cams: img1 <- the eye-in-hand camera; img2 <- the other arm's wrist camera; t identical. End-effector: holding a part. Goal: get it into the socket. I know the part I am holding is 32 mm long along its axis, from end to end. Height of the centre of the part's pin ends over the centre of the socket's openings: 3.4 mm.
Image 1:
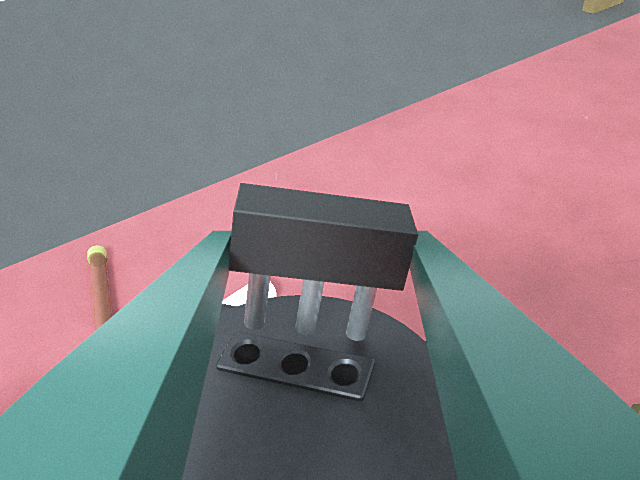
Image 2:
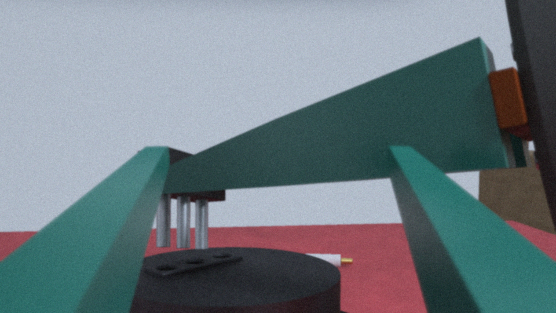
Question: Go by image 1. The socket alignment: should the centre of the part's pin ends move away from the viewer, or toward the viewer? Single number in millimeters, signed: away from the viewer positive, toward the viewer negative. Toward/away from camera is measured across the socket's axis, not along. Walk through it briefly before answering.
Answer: Image 1: lower end at (305, 328), socket at (294, 361)
Image 2: lower end at (183, 248), socket at (195, 261)
Let g be the gap along the axis, d the offset away from image 1's camera, and s the offset to the right in image 1
s ≈ 3.6 mm
In image 1 it looks 7.0 mm out along the axis: 0.65 g + 0.76 d - 0.02 s = 7.0
In image 2 it looks 4.8 mm out along the axis: 0.97 g + 0.1 d + 0.21 s = 4.8
Solving: g = 3.5 mm, d = 6.3 mm
Final answer: -6.3

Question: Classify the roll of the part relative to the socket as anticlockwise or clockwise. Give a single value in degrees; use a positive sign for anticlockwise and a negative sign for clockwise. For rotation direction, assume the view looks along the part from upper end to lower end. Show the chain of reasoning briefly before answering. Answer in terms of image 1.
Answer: Across its lower end, its midline runs from (244, 322) to (364, 335)
Matched to the socket, that would run from (249, 310) to (363, 347)
So it's rolled about 19° anticlockwise
Final answer: 19

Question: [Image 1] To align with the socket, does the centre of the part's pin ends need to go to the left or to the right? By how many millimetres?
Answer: 3.6 mm left

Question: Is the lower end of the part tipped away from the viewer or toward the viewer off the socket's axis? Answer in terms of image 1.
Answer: toward

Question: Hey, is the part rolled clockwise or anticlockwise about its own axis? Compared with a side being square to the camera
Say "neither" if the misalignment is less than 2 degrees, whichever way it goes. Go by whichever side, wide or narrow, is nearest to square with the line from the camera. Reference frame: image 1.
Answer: anticlockwise

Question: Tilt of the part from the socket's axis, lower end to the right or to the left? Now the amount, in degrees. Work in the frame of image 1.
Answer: 14 degrees left

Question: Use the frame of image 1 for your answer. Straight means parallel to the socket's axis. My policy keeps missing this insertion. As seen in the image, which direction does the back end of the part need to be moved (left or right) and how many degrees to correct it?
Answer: Left, 14 degrees

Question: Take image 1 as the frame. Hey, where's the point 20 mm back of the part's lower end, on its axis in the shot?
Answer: (317, 257)

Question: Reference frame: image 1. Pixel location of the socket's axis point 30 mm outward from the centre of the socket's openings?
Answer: (278, 262)

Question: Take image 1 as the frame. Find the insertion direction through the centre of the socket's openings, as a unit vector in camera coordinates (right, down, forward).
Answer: [0.08, 0.78, 0.62]

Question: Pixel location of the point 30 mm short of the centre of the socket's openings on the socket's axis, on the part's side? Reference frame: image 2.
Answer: (194, 174)

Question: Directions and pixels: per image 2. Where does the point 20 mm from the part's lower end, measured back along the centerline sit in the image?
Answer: (183, 191)

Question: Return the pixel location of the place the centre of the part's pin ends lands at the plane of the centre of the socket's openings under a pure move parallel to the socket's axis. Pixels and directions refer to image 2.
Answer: (183, 257)

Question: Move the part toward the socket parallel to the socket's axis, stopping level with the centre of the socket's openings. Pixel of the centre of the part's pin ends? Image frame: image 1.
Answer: (306, 338)

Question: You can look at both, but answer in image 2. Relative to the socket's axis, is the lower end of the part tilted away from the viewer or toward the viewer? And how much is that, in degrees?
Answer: 15 degrees toward
